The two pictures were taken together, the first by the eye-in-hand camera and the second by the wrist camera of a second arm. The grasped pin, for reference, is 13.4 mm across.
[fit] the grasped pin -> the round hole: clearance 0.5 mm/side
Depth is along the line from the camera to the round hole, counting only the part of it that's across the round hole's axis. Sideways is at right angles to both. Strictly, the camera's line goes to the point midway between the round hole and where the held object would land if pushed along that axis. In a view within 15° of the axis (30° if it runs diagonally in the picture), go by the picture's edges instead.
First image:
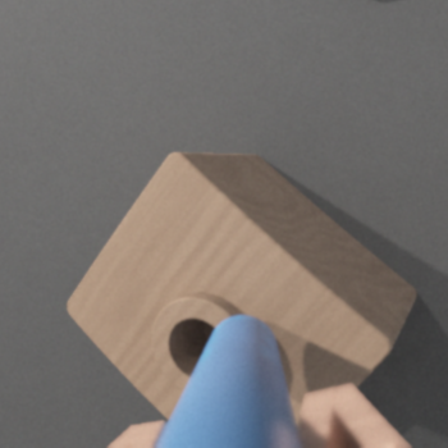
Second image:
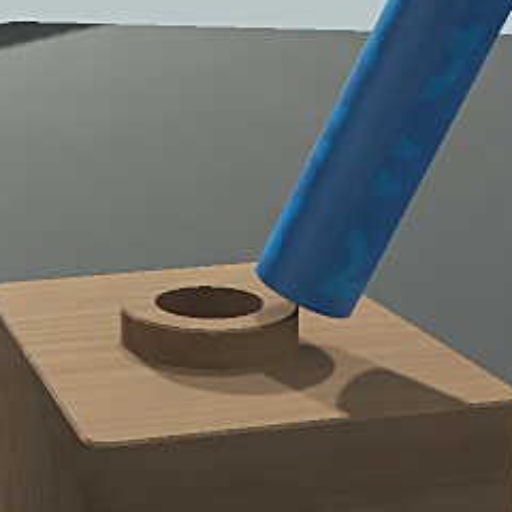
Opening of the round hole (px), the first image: x=197, y=349
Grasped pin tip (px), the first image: x=243, y=347
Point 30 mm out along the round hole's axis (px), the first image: x=118, y=397
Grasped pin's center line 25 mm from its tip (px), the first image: x=240, y=372
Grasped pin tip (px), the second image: x=303, y=290
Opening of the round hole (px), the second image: x=209, y=302
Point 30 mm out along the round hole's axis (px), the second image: x=211, y=76
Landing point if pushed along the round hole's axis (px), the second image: x=302, y=311
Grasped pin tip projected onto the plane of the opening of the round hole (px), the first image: x=248, y=343
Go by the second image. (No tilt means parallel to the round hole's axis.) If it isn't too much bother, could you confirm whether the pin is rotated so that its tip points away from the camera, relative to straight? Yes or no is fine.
Yes
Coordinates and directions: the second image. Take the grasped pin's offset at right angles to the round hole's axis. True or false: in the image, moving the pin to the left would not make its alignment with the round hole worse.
True
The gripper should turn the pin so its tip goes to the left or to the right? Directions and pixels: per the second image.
So the tip goes to the right.
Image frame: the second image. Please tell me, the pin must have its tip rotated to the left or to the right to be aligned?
To the right.
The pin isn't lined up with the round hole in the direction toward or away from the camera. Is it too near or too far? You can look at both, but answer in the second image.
Too near
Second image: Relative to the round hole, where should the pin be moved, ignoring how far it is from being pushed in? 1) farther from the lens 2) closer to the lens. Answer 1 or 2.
1
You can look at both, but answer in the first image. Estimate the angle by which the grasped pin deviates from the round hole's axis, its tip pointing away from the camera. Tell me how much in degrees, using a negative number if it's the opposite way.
23
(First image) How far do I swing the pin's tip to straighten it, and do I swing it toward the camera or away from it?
23°, toward the camera
